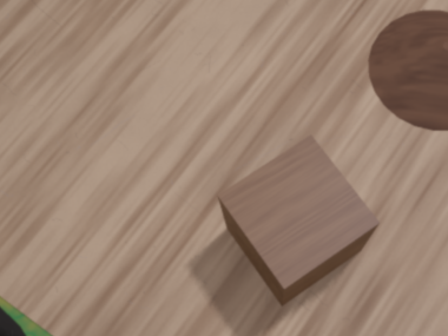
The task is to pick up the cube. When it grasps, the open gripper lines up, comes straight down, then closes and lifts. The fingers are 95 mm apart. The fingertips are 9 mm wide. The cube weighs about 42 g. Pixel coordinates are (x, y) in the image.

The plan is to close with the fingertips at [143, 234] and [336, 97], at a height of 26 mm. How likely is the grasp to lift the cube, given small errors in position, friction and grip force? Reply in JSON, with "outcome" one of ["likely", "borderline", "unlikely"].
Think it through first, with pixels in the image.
Way in: clear.
Between the pads: nothing. They close 5 mm to the side of it.
Answer: {"outcome": "unlikely"}
